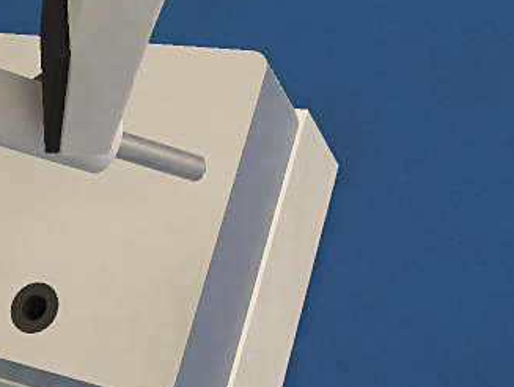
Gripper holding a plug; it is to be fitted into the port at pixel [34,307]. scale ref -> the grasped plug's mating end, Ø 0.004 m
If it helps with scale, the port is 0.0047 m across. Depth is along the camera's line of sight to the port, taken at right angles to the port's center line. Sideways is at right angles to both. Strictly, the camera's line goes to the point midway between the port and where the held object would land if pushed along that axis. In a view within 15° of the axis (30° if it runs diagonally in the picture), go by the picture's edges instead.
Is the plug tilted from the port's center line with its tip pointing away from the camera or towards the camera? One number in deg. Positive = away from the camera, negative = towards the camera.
-20
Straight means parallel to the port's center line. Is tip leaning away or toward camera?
toward
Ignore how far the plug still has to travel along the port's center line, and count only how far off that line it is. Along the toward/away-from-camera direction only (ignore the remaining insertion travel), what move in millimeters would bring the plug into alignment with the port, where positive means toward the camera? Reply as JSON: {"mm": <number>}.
{"mm": -16.7}
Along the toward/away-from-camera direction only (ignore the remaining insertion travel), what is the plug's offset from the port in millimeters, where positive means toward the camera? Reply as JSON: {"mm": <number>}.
{"mm": 16.7}
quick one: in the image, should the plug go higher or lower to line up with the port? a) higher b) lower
b
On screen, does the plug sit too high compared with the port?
Yes
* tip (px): (199, 169)
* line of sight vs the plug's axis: 53°
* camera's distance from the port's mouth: 19.6 cm
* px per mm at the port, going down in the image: 5.8
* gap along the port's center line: 20.3 mm
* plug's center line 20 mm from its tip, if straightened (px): (151, 106)
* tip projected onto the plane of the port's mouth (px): (241, 223)
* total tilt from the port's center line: 31°
